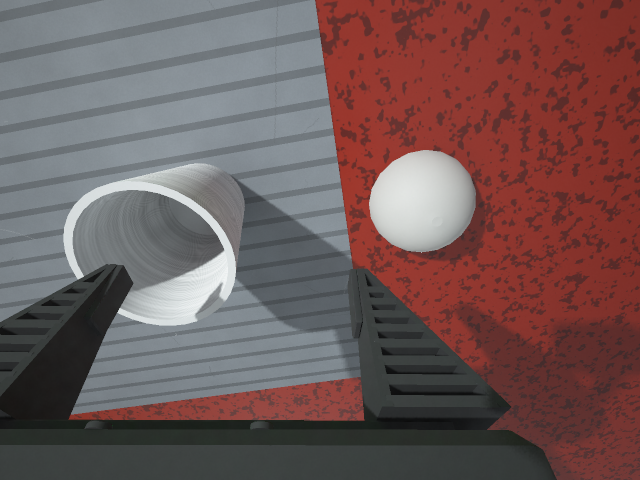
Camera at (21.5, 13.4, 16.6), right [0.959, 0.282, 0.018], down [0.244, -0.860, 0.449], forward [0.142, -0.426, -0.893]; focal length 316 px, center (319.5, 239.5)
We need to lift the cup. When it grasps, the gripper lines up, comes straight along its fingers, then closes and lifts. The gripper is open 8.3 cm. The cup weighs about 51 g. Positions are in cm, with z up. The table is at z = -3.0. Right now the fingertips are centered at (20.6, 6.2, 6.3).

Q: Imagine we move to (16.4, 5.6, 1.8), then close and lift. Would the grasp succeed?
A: Yes.

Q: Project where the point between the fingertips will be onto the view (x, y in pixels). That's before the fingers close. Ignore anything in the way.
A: (171, 216)

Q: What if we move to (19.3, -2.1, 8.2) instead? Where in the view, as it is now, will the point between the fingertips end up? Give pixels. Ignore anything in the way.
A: (166, 448)

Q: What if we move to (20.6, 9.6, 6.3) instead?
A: (257, 194)

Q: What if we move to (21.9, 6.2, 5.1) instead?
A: (275, 266)

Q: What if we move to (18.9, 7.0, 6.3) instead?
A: (194, 248)
